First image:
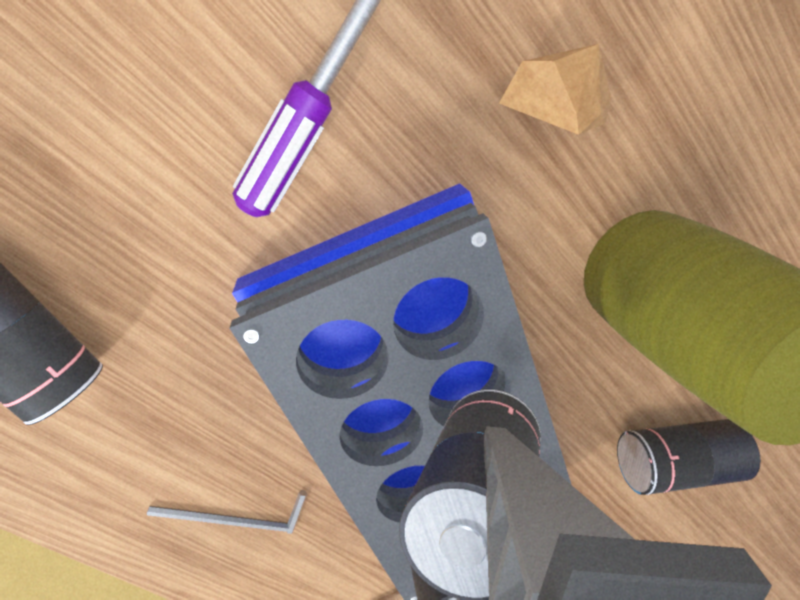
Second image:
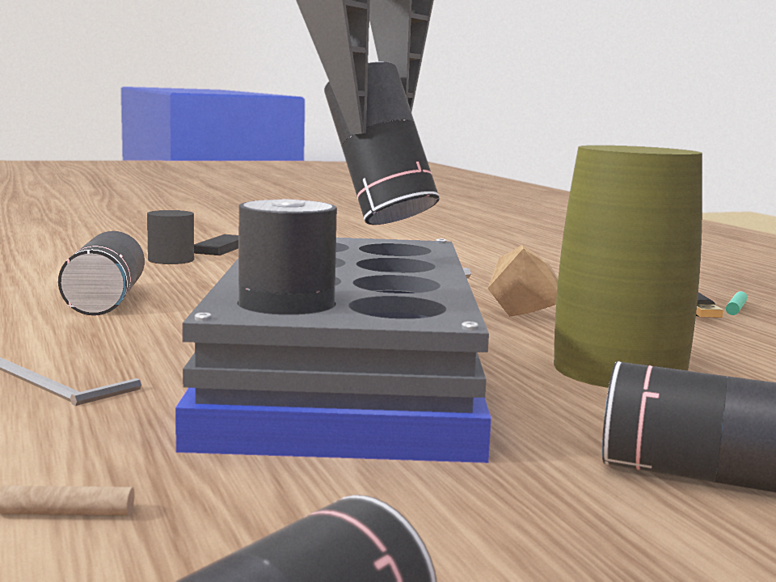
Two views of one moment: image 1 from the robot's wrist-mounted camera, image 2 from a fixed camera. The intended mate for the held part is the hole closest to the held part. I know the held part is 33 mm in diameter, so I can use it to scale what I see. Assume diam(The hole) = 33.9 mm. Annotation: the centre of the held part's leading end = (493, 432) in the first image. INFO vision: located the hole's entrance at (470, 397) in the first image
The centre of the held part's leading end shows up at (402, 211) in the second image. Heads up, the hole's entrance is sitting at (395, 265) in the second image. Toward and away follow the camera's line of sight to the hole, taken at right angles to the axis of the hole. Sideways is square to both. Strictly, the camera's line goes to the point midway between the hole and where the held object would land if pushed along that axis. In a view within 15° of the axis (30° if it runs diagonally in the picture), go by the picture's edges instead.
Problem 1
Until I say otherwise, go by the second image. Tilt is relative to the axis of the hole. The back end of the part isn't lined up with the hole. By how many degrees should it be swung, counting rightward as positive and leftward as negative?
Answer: +19°
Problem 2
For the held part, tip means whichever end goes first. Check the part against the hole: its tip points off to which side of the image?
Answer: Right
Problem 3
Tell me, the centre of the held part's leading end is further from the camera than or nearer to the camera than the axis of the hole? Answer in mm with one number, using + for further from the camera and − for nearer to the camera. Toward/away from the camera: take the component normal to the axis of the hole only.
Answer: 0.3
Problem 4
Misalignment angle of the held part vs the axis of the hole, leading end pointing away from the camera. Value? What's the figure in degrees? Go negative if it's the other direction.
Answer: -22
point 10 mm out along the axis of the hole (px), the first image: (477, 412)
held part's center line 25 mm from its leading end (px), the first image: (483, 468)
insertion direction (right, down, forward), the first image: [-0.16, -0.43, 0.89]
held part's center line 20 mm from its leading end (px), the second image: (388, 167)
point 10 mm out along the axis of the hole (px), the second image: (396, 241)
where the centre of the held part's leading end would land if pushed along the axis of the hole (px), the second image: (400, 265)
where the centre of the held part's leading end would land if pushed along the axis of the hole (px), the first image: (474, 394)
